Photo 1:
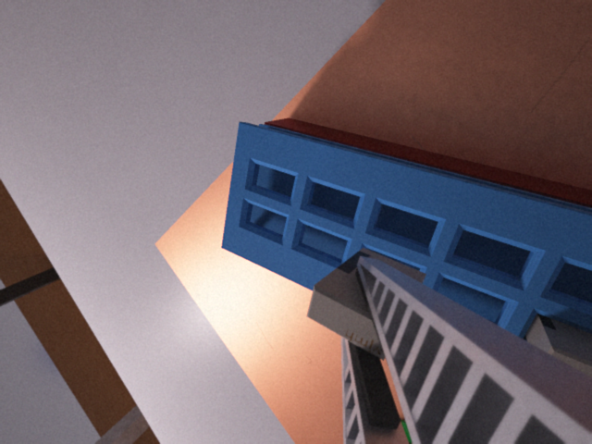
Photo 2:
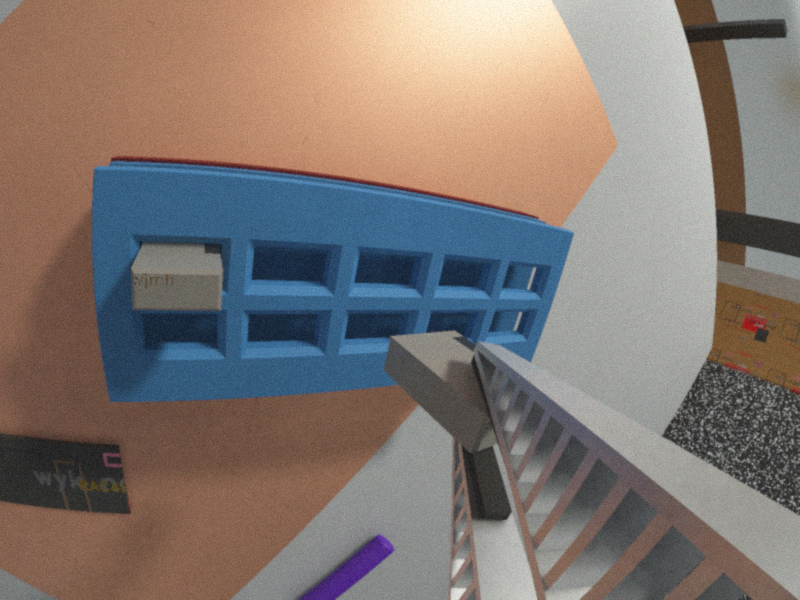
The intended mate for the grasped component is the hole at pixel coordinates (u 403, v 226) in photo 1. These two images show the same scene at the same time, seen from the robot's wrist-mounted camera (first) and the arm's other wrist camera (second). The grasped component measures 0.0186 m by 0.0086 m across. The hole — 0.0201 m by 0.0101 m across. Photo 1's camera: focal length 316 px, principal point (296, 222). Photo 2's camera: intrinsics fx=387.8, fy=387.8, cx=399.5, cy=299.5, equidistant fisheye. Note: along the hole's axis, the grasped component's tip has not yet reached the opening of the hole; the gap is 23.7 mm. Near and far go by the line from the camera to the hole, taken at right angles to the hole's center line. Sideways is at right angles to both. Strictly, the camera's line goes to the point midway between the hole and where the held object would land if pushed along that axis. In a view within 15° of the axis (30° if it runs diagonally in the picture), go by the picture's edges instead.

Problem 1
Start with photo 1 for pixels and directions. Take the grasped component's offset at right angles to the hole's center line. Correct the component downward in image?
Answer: No
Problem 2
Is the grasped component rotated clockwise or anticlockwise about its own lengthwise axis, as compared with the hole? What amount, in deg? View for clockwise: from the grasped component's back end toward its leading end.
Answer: 0°
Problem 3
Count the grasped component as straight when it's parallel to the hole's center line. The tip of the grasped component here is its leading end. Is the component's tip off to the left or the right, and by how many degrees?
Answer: The right, 4°
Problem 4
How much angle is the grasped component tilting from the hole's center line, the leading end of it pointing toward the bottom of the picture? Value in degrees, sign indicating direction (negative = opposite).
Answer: -1
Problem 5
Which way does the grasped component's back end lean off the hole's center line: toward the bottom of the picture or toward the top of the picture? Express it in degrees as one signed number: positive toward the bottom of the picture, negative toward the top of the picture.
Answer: 1
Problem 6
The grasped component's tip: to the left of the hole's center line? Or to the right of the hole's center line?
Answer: Right
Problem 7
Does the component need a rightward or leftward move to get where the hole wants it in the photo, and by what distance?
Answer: Leftward, 1 mm
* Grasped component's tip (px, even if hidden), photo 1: (389, 272)
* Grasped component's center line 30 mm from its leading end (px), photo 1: (348, 320)
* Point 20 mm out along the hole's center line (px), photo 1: (391, 241)
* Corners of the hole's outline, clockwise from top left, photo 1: (379, 204), (437, 222), (427, 250), (371, 230)
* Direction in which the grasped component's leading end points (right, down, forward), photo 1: [0.53, -0.21, 0.82]
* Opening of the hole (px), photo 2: (379, 331)
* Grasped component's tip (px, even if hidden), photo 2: (418, 348)
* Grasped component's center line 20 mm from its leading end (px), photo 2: (475, 393)
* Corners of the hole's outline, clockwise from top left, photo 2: (351, 316), (412, 315), (405, 345), (345, 348)
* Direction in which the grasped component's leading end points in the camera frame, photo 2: [-0.53, -0.36, 0.77]
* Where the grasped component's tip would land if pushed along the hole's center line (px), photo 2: (376, 307)
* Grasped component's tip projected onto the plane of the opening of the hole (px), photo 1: (403, 249)
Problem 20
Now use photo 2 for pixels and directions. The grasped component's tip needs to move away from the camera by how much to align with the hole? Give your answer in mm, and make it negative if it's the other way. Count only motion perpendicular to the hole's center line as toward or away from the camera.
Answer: 7
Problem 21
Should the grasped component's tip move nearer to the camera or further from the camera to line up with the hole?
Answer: Further
